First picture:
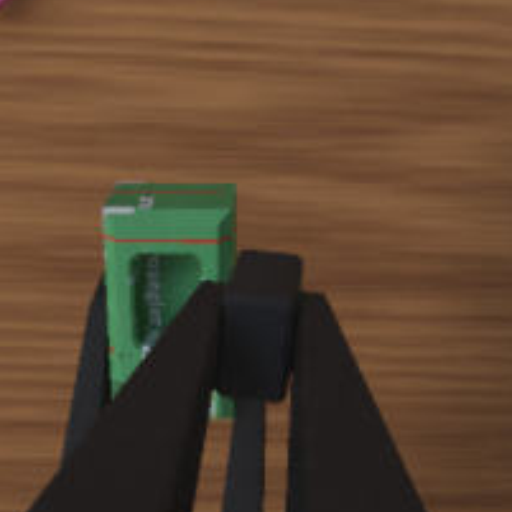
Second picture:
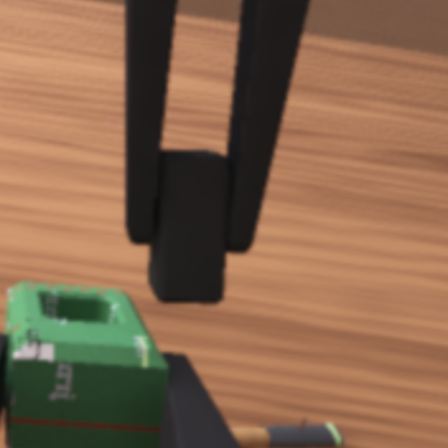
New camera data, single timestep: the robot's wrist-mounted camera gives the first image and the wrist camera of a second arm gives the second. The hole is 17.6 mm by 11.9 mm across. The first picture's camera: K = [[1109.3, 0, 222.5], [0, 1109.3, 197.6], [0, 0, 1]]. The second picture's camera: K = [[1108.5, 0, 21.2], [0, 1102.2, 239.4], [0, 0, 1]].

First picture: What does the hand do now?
Tilt the grasped component's rear end 3.8 degrees right and 2.3 degrees farther from the camera, pivoting on its leading end. Twist it 4.2 degrees counterclockwise, as seen from its rear end. Shift the grasped component 16.5 mm left and 6.0 mm farther from the camera. Then guide it straight in.
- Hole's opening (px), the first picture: [168, 303]
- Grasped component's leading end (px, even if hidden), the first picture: [267, 296]
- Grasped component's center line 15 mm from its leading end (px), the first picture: [258, 330]
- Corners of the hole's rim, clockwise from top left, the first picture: [132, 255], [201, 256], [203, 350], [136, 348]
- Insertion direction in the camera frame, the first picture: [0.07, -0.31, 0.95]
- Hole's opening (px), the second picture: [79, 306]
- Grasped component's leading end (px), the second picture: [184, 295]
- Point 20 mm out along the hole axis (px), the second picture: [91, 185]
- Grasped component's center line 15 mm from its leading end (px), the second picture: [188, 205]
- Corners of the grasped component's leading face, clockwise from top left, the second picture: [152, 286], [206, 287], [218, 304], [160, 303]
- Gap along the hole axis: 2.6 mm
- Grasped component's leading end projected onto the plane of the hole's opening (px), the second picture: [182, 310]
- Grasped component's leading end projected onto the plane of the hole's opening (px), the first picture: [268, 290]
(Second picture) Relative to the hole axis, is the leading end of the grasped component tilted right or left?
Right
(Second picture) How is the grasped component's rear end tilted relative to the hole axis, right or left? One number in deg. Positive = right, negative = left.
-3.7
